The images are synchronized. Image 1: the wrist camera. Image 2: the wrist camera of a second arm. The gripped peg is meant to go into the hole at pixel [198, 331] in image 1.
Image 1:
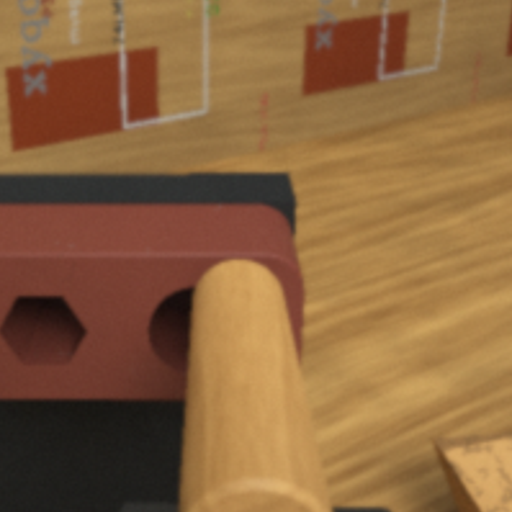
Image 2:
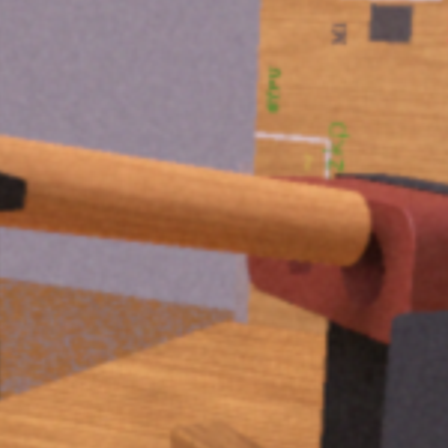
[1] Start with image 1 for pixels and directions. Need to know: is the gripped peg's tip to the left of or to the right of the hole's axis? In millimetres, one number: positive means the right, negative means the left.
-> 9.6
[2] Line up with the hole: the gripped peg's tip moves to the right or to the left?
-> left
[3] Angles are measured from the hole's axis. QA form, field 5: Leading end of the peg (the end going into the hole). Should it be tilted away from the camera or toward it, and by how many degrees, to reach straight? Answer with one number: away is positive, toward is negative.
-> -7.0°
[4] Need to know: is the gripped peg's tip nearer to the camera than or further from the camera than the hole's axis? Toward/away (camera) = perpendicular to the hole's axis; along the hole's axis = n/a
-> nearer
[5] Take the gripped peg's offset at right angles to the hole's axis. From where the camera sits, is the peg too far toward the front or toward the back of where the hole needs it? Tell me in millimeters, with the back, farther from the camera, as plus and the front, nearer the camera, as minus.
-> -12.1 mm
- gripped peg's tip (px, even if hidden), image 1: [238, 302]
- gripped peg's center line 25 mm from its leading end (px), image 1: [241, 340]
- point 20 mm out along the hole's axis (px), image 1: [198, 372]
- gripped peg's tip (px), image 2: [352, 229]
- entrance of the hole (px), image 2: [362, 267]
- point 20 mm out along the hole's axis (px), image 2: [301, 269]
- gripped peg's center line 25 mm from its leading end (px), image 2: [271, 218]
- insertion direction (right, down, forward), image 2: [0.83, -0.06, 0.55]
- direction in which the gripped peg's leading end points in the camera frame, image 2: [0.83, 0.06, 0.56]
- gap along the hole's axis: 9.8 mm
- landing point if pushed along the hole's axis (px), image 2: [381, 229]
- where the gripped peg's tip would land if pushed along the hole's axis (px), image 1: [236, 284]
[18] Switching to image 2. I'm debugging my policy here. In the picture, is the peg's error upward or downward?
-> Upward
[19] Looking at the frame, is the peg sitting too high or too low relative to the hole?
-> Too high
